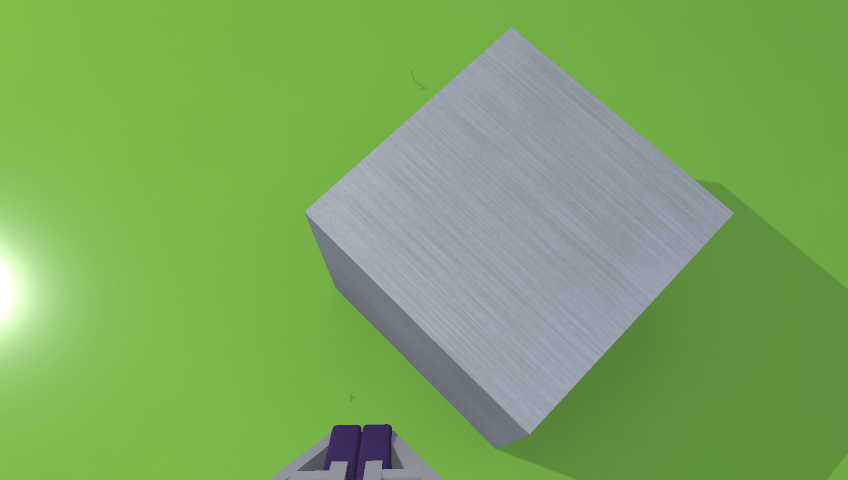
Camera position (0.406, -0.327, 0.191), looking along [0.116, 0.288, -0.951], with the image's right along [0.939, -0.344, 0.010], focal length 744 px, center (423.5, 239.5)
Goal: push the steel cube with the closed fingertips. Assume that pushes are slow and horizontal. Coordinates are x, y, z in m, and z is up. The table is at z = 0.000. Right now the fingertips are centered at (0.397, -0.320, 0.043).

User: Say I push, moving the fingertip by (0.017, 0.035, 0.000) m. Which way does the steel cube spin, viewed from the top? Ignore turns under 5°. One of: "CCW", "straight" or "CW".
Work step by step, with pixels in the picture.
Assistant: The push goes from (363, 459) to (388, 267).
In the picture, it goes mostly up.
The center of mass is at (502, 256). Projected to the push's height, it's at (509, 238).
The push's line passes left of the center of mass.
Pushing up, left of the center of mass, turns it clockwise.
Answer: CW

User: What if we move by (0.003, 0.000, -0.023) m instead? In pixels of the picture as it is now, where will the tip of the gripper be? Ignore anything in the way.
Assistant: (384, 457)
